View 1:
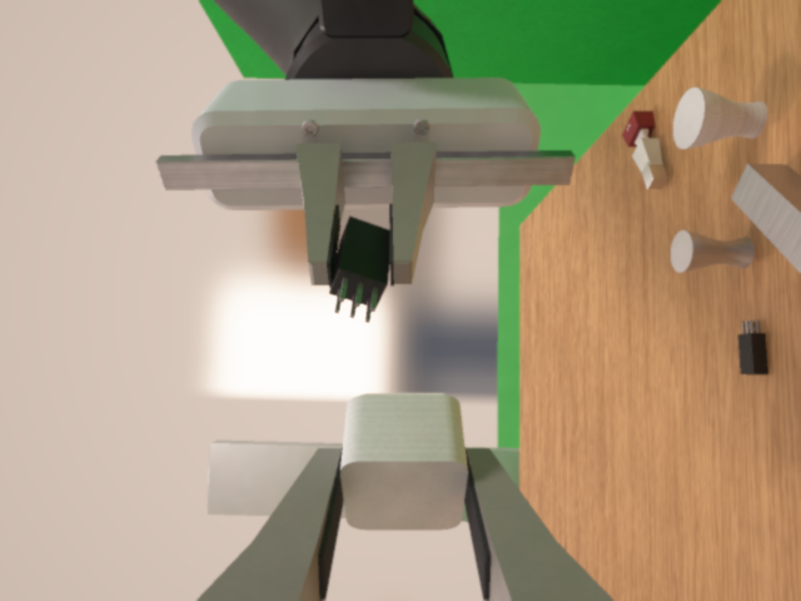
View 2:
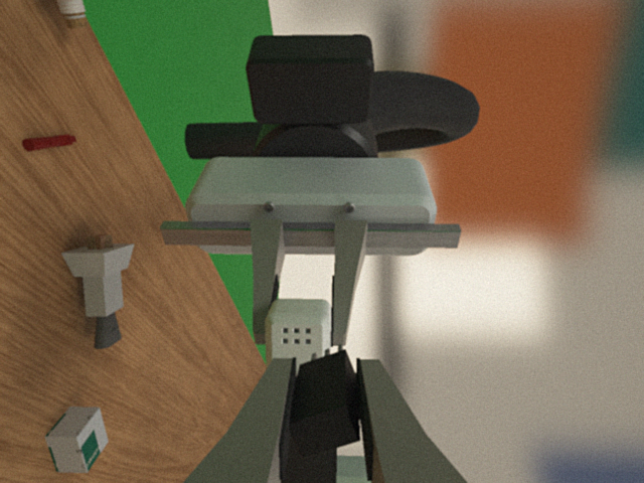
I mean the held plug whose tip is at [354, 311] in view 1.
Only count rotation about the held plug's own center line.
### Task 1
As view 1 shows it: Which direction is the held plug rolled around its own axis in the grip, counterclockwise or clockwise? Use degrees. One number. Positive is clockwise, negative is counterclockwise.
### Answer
22
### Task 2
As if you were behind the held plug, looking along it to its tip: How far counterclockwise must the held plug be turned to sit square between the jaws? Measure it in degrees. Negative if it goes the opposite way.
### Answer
-22
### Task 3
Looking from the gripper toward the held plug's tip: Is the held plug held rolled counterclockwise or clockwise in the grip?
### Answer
counterclockwise
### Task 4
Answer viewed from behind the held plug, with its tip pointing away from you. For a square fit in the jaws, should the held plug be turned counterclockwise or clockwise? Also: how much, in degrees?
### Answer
clockwise, 22°
